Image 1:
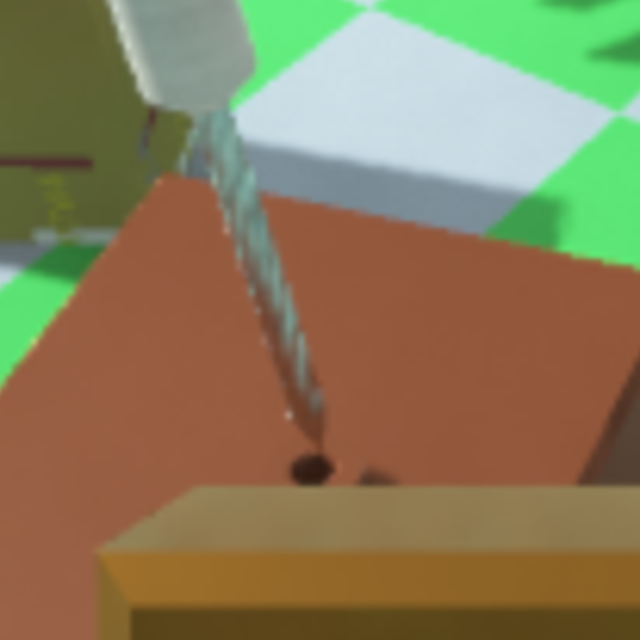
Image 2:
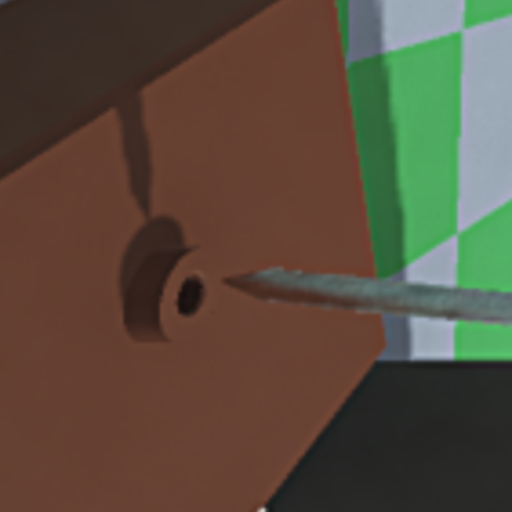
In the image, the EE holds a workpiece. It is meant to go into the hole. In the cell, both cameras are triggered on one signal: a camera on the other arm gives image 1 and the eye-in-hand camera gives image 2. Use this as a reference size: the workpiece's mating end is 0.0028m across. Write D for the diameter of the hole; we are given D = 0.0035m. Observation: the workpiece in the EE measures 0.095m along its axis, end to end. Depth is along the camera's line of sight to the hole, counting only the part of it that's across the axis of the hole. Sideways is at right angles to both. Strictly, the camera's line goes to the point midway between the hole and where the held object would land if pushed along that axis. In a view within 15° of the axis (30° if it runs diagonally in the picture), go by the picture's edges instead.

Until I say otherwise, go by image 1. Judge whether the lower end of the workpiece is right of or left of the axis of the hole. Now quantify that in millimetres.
1.0 mm right
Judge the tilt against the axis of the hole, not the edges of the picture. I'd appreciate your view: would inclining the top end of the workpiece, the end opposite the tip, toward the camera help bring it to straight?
Yes
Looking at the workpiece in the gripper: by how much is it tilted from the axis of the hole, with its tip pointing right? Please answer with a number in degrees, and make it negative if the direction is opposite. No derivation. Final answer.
4
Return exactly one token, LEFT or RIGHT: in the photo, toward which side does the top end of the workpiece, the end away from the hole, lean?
LEFT
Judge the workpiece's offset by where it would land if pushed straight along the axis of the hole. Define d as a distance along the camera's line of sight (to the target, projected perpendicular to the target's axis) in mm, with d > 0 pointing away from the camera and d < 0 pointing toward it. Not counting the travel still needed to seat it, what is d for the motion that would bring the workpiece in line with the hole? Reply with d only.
0.9
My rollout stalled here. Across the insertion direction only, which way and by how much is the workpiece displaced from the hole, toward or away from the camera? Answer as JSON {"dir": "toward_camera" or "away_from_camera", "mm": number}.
{"dir": "toward_camera", "mm": 0.9}
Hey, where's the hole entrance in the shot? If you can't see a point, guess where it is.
(312, 469)
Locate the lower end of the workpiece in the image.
(320, 450)
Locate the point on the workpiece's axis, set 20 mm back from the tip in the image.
(258, 258)
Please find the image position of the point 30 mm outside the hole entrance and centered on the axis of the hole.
(246, 190)
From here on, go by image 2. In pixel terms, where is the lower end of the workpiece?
(223, 280)
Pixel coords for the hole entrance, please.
(192, 294)
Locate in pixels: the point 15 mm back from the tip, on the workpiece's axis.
(384, 296)
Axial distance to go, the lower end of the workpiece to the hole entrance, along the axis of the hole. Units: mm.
2.9 mm
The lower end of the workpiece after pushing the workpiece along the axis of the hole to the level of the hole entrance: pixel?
(191, 280)
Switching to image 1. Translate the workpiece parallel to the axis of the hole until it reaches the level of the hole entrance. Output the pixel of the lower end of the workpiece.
(326, 475)
